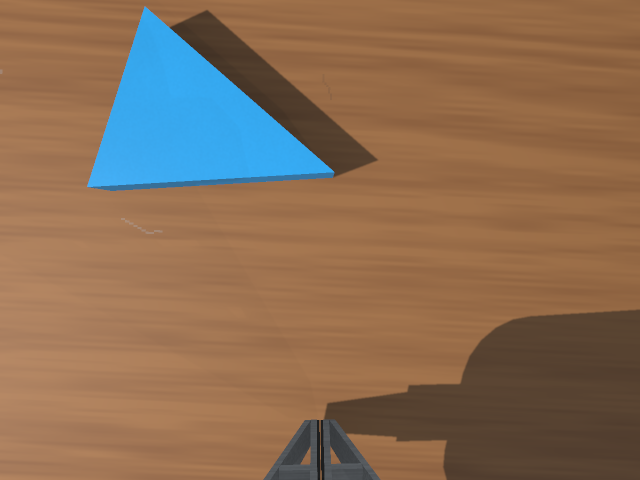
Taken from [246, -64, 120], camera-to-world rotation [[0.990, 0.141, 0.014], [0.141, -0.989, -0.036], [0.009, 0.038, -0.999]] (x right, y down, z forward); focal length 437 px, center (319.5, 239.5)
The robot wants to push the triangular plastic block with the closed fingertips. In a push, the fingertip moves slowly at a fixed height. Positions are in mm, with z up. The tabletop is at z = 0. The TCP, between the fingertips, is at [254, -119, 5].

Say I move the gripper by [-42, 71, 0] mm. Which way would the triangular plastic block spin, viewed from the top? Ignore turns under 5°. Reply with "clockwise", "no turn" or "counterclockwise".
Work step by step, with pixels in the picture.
The push goes from [320, 432] to [200, 145].
In the picture, it goes mostly up.
The center of mass is at [196, 128].
The push's line passes through the center of mass.
Pushing up, through the center of mass, slides it with almost no turn.
Answer: no turn
